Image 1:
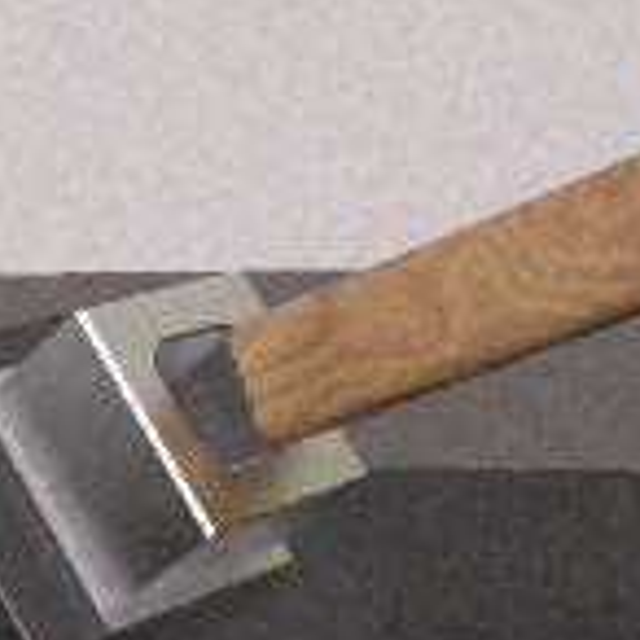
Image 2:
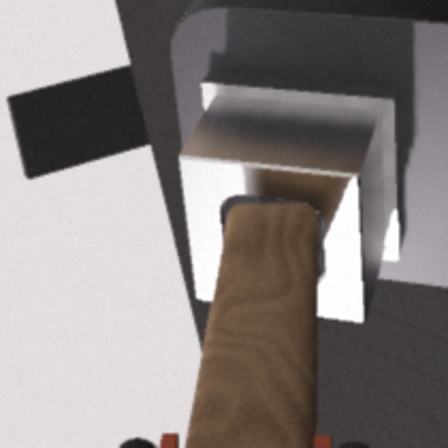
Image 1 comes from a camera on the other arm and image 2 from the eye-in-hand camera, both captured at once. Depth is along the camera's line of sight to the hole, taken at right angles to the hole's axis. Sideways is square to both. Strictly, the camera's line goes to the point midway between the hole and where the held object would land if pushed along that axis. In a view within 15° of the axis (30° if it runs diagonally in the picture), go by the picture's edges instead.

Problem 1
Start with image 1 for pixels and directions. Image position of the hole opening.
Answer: [228, 394]
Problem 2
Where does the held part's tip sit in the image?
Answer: [272, 382]
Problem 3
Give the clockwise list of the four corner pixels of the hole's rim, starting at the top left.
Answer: [145, 347], [236, 322], [308, 440], [219, 470]
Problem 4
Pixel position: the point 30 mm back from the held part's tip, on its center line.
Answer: [536, 277]
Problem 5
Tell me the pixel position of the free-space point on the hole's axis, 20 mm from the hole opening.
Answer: [356, 289]
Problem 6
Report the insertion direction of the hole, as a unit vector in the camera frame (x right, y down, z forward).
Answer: [-0.49, 0.50, 0.72]
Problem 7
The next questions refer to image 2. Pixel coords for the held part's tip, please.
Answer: [273, 242]
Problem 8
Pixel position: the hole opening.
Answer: [273, 241]
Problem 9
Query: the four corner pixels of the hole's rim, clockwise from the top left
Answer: [220, 194], [319, 206], [324, 287], [229, 274]
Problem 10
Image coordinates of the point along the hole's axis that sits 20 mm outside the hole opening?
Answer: [230, 344]
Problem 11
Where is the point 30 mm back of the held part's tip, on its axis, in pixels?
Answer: [259, 383]
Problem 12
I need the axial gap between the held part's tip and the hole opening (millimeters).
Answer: 3.4 mm
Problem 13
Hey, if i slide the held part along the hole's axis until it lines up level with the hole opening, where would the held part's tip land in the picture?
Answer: [280, 226]
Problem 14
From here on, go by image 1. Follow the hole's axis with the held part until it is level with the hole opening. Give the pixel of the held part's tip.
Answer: [251, 399]
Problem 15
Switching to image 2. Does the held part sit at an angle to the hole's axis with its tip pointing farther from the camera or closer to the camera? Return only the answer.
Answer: farther
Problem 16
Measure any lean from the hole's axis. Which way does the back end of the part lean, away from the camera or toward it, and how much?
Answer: Toward the camera, 14 degrees.
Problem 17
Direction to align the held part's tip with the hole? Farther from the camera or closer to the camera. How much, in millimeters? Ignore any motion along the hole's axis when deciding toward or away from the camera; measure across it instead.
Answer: farther, 3.1 mm
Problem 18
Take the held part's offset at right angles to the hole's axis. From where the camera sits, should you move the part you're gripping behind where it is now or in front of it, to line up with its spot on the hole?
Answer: Behind
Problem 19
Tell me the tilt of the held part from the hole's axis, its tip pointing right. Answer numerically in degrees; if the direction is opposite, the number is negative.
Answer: -9
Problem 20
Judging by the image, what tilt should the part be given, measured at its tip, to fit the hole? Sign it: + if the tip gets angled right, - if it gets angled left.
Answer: 9°
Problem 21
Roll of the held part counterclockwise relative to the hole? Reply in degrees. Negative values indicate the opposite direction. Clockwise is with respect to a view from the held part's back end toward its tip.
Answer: -2
